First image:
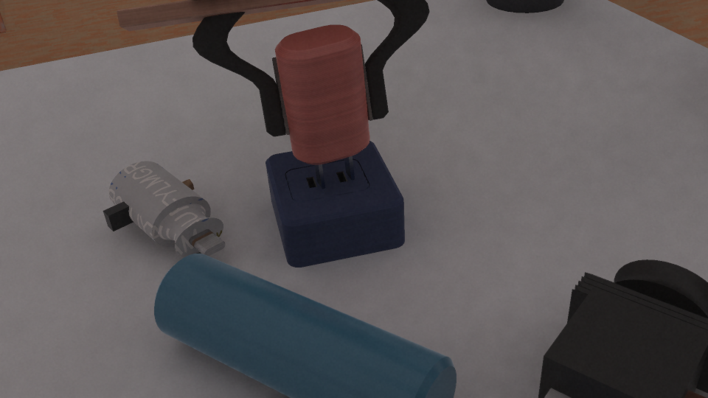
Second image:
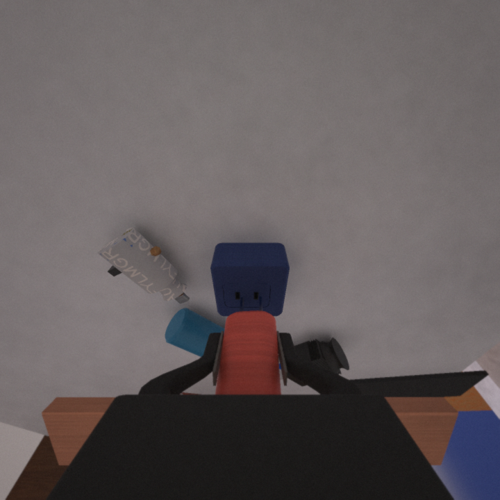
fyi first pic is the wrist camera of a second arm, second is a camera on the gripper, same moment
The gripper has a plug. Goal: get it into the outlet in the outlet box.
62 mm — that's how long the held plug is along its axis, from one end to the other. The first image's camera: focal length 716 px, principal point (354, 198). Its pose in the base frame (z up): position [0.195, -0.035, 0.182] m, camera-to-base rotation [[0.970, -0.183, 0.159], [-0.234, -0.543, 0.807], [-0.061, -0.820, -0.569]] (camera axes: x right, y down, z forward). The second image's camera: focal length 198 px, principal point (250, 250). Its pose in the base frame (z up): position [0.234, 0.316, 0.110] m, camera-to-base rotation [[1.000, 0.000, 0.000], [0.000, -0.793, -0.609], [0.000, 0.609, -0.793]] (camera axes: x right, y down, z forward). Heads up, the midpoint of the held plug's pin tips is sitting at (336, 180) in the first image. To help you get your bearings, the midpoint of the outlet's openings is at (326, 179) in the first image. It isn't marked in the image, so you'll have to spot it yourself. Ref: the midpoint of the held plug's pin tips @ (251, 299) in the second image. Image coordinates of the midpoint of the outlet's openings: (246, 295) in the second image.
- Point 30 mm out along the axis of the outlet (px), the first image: (320, 114)
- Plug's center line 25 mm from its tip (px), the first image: (328, 127)
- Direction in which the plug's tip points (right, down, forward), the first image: [0.09, 0.80, 0.59]
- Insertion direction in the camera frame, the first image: [0.06, 0.82, 0.57]
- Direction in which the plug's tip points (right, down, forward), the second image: [0.04, -0.62, 0.78]
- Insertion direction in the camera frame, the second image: [0.00, -0.61, 0.79]
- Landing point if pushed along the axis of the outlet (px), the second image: (251, 298)
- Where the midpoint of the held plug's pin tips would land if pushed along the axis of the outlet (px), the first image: (336, 181)

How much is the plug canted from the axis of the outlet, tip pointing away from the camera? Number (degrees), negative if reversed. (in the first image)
+1

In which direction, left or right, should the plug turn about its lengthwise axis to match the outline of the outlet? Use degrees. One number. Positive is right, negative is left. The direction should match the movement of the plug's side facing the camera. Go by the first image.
-8

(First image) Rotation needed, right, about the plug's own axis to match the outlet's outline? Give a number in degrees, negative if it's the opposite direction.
-8

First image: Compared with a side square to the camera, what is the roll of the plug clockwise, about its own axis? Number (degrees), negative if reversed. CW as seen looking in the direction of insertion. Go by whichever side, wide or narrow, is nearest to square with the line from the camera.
-16

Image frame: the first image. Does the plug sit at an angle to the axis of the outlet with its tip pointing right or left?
Right

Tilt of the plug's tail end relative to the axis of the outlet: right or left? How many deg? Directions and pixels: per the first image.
2° left

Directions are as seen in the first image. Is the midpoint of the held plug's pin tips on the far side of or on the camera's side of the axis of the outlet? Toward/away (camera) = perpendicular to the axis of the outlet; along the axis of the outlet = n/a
Camera's side

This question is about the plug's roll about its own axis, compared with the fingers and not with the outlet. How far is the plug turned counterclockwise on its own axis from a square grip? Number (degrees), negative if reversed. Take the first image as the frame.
+8

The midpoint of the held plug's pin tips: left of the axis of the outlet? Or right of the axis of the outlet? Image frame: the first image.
Right

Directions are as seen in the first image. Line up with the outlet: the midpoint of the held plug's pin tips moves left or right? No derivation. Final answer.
Left
